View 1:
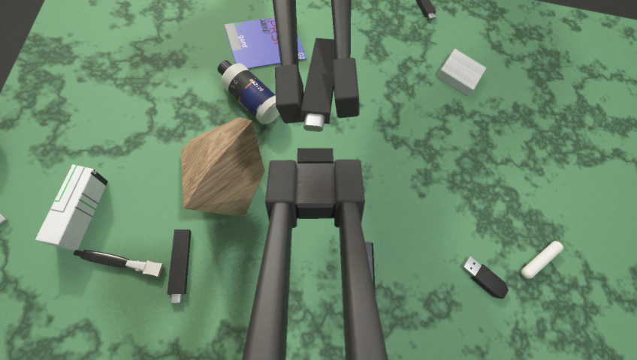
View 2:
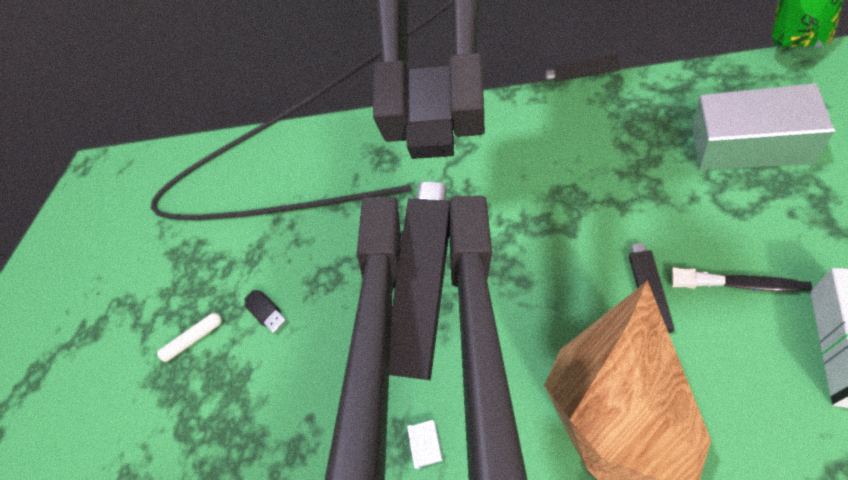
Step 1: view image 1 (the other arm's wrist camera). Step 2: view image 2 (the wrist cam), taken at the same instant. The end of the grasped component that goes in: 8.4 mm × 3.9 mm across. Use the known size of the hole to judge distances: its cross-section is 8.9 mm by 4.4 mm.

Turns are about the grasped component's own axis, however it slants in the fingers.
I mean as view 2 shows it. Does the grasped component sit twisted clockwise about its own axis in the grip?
No
